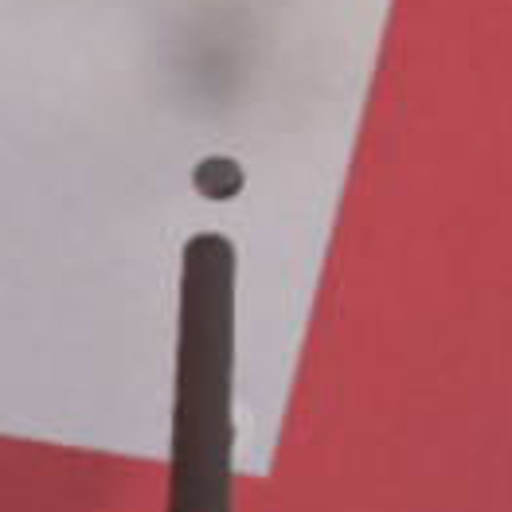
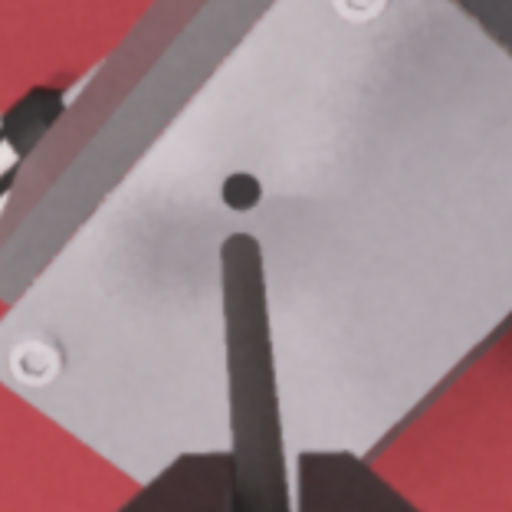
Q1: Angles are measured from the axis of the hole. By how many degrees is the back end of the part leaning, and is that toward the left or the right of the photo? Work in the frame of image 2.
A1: 3°, toward the right.
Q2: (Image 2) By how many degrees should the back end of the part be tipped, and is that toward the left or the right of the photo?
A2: 3°, toward the left.
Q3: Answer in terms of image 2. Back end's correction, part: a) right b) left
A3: b
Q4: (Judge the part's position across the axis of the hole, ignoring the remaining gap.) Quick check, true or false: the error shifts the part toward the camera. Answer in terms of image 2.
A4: False
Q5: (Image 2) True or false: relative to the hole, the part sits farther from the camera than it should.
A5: True
